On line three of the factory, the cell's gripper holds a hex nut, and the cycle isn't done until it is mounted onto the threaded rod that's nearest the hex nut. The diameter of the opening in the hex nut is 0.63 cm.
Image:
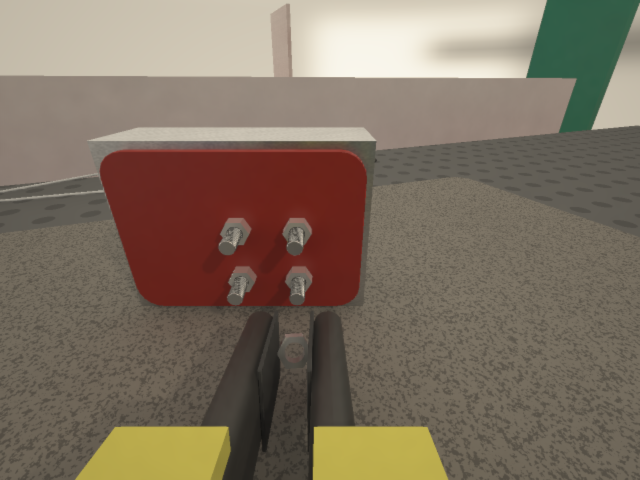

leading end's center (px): (294, 348)
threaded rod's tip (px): (296, 299)
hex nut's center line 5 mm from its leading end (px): (294, 352)
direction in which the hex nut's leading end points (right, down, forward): [-0.11, 0.08, 0.99]
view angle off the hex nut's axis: 15 degrees
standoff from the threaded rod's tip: 21 mm
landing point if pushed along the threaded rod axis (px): (298, 307)
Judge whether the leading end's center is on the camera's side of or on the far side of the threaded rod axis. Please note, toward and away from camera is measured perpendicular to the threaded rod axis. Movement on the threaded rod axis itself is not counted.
far side
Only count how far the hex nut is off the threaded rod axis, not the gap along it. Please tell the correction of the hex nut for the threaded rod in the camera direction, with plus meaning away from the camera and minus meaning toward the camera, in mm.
-4 mm
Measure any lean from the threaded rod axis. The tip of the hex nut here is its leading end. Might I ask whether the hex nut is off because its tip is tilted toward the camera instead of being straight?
No
